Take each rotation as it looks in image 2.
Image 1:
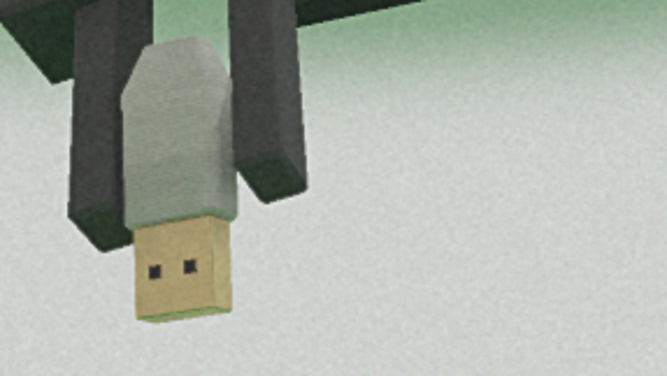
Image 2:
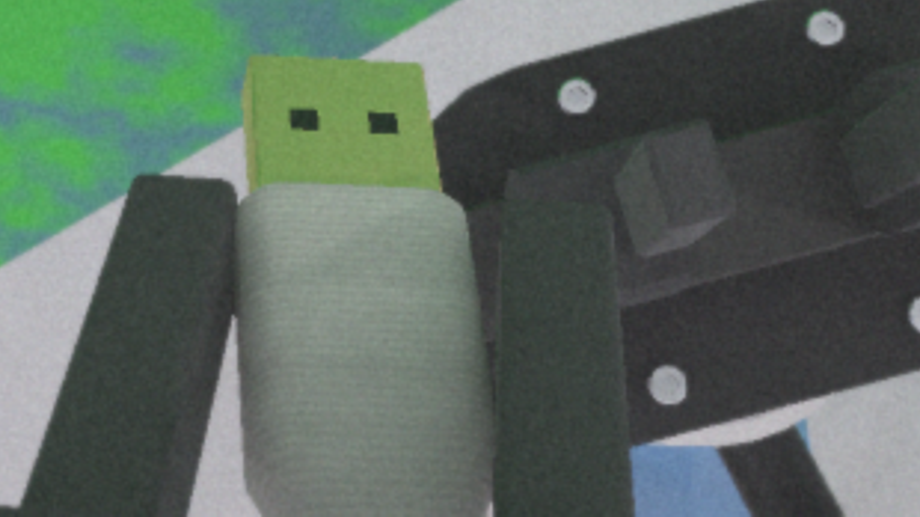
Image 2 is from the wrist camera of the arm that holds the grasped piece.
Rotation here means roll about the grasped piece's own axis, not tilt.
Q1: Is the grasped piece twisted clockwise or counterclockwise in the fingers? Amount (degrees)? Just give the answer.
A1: 10° clockwise
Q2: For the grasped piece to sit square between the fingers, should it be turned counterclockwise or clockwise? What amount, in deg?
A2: 10° counterclockwise
